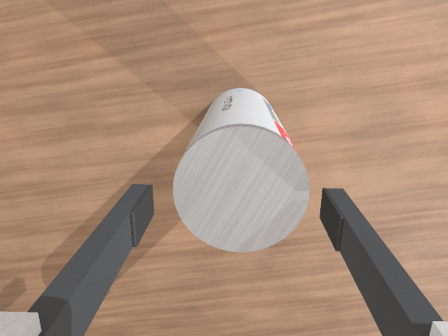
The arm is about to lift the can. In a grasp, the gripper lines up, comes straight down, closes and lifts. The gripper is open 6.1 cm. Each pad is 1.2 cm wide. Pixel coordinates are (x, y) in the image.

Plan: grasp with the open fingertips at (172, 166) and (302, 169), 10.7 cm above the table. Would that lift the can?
Yes
